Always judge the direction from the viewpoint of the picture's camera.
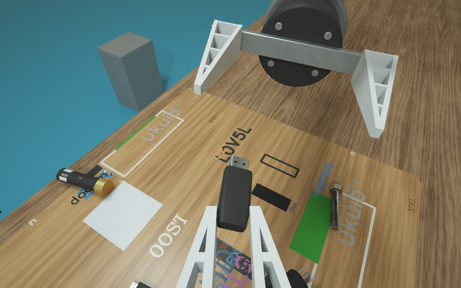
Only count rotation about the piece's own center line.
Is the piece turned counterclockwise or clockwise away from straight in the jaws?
clockwise

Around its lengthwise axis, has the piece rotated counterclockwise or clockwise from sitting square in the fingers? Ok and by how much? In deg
16° clockwise
